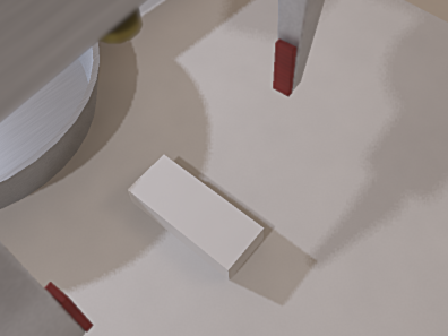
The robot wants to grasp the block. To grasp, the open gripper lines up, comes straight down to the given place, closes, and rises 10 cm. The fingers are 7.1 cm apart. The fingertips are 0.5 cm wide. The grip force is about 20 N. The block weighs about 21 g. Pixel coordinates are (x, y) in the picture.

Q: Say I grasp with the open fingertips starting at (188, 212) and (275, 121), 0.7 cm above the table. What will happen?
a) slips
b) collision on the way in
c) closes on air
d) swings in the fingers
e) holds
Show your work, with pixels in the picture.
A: Way in: a finger hits the block at (188, 211).
Answer: b
